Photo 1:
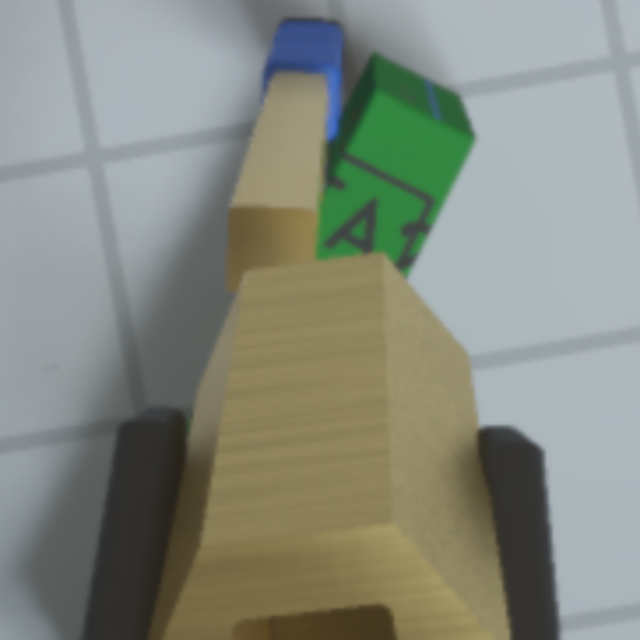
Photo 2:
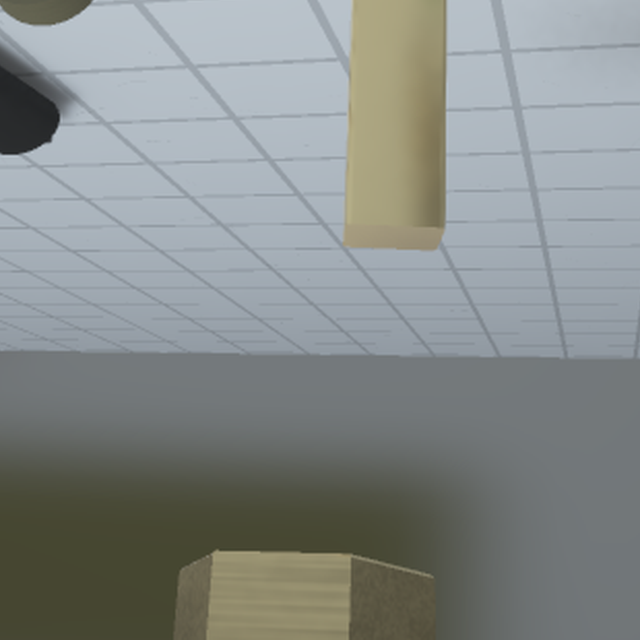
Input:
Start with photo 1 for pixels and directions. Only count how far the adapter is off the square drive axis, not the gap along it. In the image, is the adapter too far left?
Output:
No
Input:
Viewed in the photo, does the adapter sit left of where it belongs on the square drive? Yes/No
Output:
No
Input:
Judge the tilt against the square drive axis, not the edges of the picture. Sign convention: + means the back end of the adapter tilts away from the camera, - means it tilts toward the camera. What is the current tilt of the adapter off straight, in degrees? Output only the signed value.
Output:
+9.3
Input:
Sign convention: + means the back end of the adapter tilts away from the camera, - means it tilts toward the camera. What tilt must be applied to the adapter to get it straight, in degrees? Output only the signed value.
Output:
-9.3
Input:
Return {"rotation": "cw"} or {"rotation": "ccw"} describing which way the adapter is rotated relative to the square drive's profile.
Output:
{"rotation": "ccw"}
